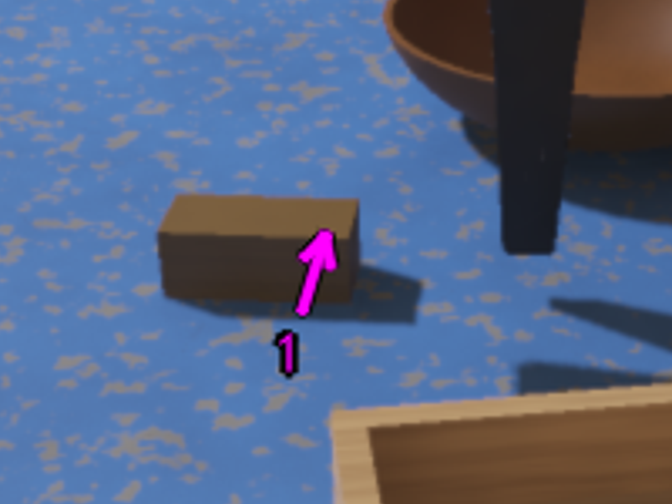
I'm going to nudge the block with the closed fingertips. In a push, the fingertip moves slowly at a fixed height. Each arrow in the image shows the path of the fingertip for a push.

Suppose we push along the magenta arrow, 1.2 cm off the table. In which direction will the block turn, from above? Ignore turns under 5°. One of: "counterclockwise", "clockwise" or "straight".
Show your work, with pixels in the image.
The push goes from [302, 310] to [325, 235].
In the image, it goes mostly up.
The center of mass is at [262, 247]. Projected to the push's height, it's at [261, 240].
The push's line passes right of the center of mass.
Pushing up, right of the center of mass, turns it counterclockwise.
Answer: counterclockwise
